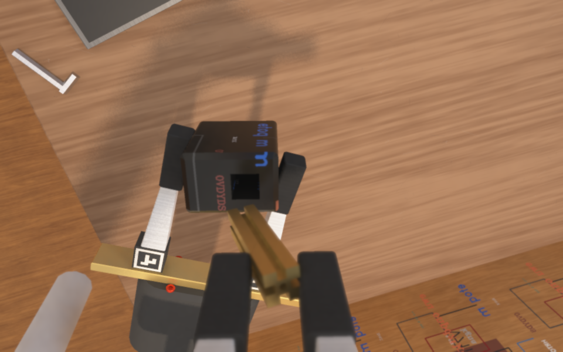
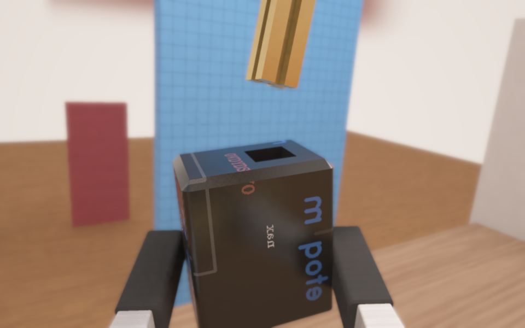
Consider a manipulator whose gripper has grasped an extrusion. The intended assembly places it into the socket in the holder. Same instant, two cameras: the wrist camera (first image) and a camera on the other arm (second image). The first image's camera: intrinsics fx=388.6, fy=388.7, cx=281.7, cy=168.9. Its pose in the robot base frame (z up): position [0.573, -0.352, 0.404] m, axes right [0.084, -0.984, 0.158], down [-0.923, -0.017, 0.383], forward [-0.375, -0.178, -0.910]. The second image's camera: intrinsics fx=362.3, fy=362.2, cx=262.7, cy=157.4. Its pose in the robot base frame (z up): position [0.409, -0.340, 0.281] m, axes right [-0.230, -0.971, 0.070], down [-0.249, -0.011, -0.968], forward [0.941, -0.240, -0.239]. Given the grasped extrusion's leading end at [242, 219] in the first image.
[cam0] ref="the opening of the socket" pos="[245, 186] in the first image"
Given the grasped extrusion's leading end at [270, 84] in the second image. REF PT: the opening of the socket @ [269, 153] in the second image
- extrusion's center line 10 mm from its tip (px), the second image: [278, 44]
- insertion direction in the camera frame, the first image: [-0.03, -0.40, 0.92]
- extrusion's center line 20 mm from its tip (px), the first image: [256, 243]
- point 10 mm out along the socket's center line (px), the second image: [267, 118]
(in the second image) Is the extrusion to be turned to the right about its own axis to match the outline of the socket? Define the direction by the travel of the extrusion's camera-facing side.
no
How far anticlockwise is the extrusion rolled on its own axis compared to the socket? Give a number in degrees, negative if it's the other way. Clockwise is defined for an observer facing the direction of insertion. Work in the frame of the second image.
6
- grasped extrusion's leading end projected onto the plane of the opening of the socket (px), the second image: [274, 157]
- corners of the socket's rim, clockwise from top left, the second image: [243, 151], [281, 146], [297, 156], [255, 162]
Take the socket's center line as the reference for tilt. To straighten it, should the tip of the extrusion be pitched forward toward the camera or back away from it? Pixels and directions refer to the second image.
The tip should be pitched back away from the camera.
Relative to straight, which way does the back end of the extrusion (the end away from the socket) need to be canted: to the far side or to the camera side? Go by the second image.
Camera side
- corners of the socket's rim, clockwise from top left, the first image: [230, 174], [259, 173], [259, 199], [231, 199]
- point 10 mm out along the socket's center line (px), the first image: [243, 198]
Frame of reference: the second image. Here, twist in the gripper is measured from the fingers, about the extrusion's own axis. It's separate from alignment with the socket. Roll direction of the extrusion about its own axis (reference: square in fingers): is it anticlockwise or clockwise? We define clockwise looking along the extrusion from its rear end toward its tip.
anticlockwise
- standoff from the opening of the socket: 20 mm
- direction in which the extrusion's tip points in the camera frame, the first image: [-0.33, -0.27, 0.91]
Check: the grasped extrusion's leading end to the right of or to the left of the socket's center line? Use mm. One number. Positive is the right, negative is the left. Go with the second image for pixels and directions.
1
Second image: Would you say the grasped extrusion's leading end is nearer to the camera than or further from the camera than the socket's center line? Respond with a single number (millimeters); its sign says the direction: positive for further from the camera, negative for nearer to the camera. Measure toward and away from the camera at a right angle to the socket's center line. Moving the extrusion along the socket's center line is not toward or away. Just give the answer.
-4
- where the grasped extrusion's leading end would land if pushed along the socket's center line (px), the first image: [245, 195]
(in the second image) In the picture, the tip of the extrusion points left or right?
left
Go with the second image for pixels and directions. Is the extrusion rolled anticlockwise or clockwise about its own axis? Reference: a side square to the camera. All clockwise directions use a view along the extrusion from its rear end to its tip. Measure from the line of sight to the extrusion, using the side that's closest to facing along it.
anticlockwise
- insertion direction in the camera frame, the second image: [0.05, 0.95, 0.29]
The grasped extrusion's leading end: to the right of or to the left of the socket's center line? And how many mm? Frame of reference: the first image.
right, 1 mm
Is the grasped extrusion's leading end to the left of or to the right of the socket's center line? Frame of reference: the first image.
right
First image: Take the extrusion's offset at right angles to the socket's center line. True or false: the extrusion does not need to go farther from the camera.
True
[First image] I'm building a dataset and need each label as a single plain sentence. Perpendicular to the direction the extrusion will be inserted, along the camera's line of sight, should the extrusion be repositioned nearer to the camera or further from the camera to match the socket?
It should be repositioned nearer to the camera.
